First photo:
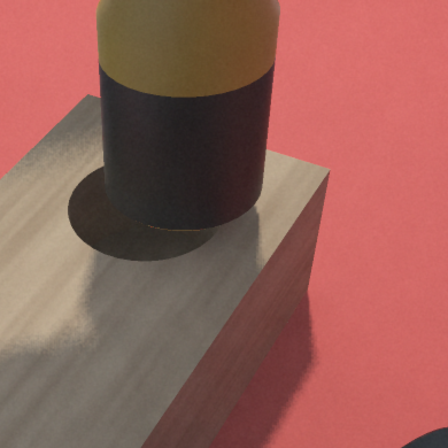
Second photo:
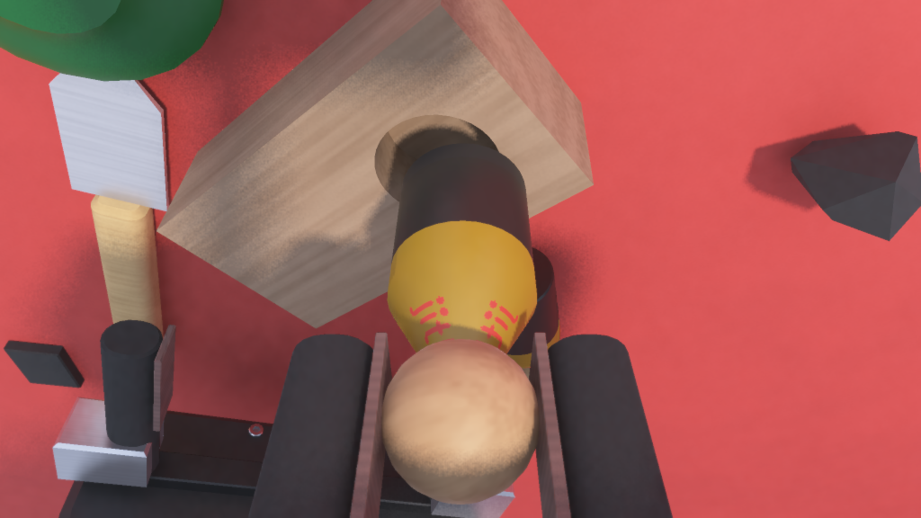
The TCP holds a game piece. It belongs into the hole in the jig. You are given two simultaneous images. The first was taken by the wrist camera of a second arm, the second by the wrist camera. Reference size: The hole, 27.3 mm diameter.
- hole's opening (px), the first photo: (146, 205)
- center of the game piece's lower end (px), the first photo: (182, 184)
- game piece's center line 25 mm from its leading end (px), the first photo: (186, 43)
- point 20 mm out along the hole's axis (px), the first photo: (144, 107)
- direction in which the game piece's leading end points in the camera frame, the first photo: [0.05, 0.70, 0.71]
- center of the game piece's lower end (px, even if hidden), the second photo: (463, 194)
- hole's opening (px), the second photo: (438, 168)
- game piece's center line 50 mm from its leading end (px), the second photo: (460, 399)
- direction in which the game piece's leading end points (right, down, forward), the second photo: [0.01, -0.70, 0.71]
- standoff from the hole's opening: 5 mm
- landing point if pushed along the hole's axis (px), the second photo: (464, 178)
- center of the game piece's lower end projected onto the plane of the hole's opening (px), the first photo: (182, 207)

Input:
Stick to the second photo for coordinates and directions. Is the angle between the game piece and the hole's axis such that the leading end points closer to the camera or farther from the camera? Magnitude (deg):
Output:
farther, 4°

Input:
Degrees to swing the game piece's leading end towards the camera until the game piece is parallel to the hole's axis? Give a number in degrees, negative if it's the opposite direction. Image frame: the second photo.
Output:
+4

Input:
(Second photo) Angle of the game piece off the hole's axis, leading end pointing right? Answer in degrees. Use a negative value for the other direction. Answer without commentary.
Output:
-1

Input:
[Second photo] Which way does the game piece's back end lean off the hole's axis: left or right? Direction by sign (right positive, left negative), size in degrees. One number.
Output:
+1

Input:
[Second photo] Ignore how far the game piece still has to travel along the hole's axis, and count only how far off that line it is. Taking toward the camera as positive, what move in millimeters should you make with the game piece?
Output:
2 mm

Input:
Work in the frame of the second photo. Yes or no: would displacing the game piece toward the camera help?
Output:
Yes

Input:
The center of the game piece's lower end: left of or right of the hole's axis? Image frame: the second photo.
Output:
right
